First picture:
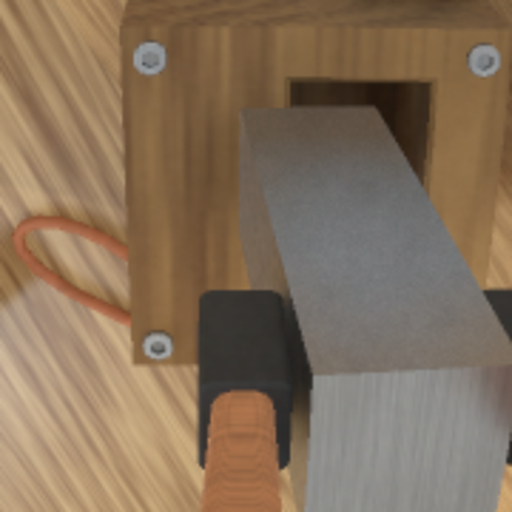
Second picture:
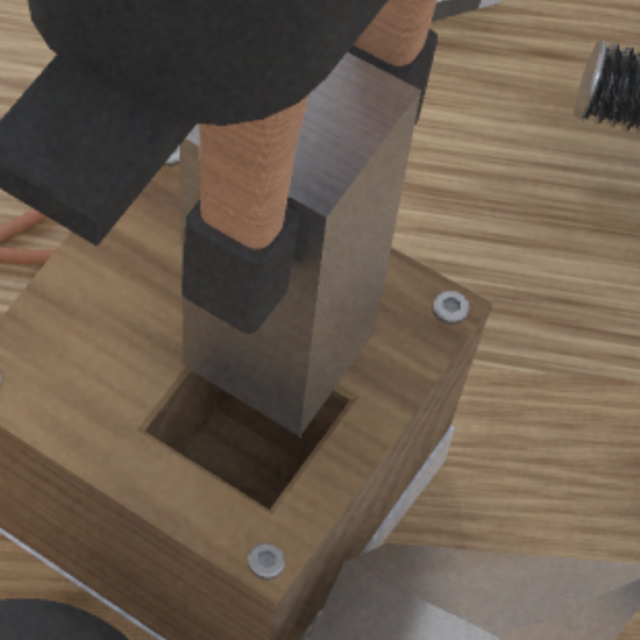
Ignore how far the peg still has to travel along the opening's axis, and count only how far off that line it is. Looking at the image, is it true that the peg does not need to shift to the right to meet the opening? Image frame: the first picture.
No
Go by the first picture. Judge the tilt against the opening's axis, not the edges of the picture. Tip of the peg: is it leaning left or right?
Left.
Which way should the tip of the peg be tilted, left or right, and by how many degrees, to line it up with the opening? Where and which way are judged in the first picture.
Right, 4 degrees
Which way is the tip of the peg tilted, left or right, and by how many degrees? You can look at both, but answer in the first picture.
Left, 4 degrees
